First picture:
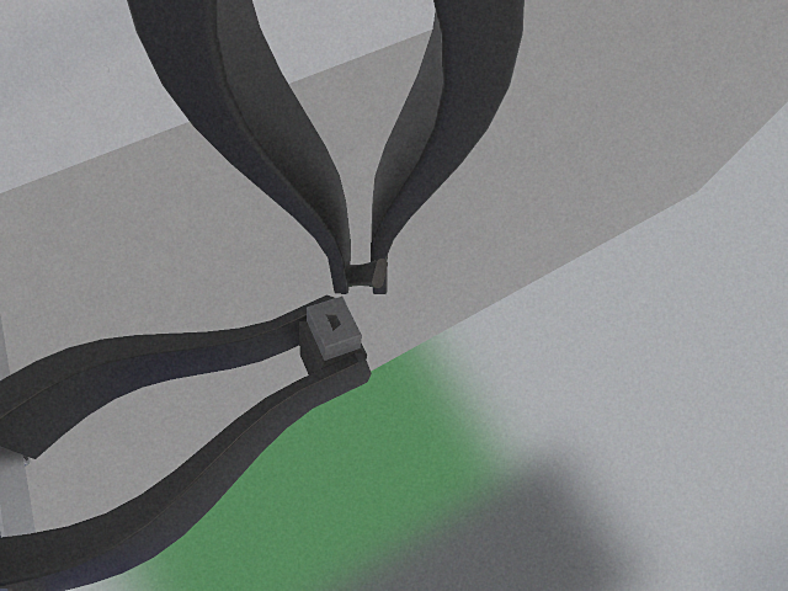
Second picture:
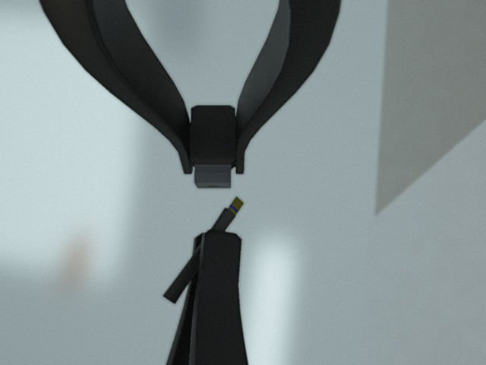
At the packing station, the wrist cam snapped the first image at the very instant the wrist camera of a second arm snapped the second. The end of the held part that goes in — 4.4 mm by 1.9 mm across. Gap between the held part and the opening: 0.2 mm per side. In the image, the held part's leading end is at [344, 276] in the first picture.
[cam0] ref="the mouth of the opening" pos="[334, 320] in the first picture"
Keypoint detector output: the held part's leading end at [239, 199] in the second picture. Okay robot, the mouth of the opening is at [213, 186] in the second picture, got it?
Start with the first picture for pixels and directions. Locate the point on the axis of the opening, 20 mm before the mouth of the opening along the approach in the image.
[337, 274]
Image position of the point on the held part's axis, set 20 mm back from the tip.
[358, 275]
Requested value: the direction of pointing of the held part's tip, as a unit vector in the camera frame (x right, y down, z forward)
[-0.23, -0.02, 0.97]
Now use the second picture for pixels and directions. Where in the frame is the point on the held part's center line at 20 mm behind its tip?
[208, 243]
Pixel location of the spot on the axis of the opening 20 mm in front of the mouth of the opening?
[212, 243]
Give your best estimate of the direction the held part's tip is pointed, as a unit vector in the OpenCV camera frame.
[0.56, -0.79, 0.27]
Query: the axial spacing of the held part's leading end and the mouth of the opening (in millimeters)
3.7
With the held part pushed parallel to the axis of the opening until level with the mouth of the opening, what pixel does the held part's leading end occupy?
[239, 189]
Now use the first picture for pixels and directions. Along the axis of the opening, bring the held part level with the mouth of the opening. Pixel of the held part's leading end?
[343, 284]
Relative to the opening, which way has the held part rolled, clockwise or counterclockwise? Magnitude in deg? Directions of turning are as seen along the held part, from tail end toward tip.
33° clockwise
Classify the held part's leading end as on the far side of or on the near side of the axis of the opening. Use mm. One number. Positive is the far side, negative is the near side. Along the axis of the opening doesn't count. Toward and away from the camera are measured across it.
11.1
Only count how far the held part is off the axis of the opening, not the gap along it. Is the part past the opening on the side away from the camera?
Yes
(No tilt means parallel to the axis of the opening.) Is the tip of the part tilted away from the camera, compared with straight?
Yes
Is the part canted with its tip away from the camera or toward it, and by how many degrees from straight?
Tip away from the camera, 34°
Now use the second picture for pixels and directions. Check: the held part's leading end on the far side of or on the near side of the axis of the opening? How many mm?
6.1 mm to the far side
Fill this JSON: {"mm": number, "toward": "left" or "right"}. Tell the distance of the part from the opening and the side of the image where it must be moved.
{"mm": 9.4, "toward": "left"}
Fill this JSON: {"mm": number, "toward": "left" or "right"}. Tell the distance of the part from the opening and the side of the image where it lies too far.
{"mm": 9.4, "toward": "right"}
